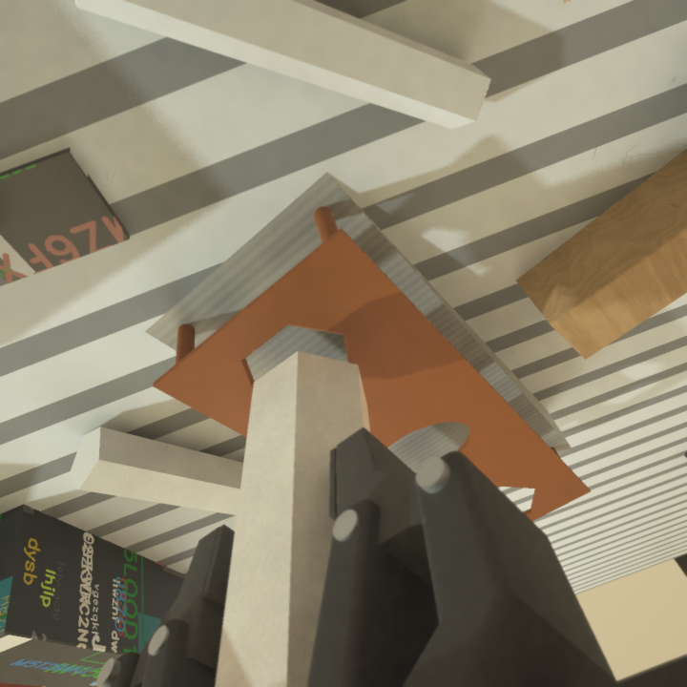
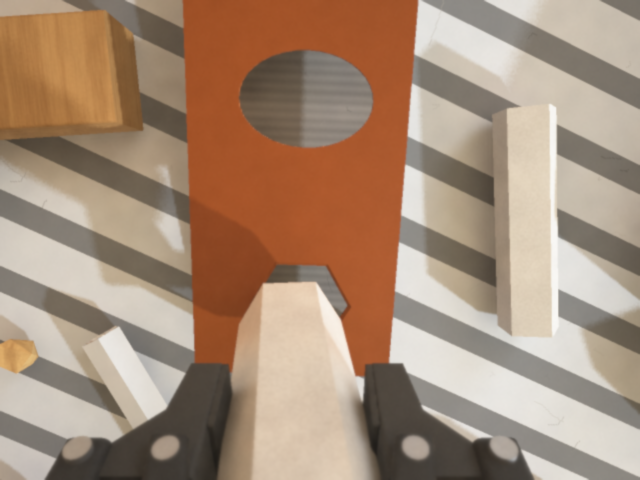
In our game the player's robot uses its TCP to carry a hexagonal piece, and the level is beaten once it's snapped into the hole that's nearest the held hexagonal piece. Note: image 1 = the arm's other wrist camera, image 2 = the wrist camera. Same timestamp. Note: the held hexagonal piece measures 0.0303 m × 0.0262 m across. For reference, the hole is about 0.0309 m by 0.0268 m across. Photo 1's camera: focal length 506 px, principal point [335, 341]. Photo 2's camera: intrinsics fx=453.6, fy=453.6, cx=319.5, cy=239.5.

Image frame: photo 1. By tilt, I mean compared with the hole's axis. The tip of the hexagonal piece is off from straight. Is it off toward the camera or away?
away
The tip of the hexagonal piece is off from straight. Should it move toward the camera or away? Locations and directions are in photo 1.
toward
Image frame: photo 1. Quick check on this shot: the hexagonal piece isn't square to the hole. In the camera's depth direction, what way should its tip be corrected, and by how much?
Toward the camera, 3°
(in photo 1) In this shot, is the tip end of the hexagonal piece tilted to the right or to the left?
It's tilted to the right.
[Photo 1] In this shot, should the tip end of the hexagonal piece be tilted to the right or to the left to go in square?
It should be tilted to the left.
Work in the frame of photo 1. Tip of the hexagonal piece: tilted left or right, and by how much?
Right by 8°
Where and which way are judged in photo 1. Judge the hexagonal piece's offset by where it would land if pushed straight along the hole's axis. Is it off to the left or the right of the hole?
right
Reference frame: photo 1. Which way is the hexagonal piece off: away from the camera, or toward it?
toward
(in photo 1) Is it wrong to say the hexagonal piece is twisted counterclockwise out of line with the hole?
No
